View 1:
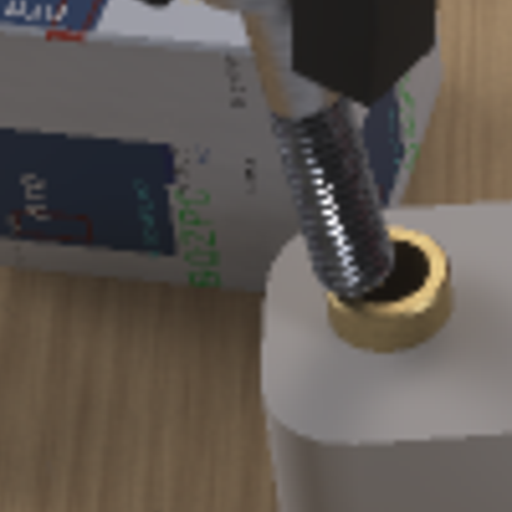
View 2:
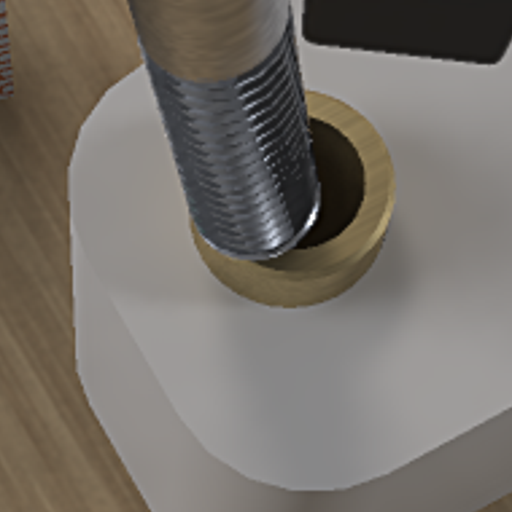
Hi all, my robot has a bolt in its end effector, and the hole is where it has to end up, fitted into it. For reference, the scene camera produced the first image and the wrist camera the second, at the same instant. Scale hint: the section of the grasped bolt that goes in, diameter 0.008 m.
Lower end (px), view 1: (356, 269)
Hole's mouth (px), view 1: (386, 271)
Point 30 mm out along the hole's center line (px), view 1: (360, 49)
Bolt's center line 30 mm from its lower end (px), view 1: (289, 31)
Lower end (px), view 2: (254, 201)
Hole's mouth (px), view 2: (294, 181)
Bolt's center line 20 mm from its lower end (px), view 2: (217, 37)
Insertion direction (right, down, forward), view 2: [-0.01, 0.14, 0.99]
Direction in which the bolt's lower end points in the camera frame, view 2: [0.15, 0.16, 0.98]
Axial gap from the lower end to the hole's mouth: 0.7 mm
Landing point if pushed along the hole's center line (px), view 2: (254, 206)
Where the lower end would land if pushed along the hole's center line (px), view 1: (356, 274)
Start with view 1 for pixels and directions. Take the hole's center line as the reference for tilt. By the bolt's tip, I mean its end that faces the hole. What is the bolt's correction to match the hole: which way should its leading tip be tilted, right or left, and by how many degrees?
Left, 7 degrees
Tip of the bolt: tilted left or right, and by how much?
Right by 7°
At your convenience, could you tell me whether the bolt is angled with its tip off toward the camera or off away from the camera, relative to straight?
Toward
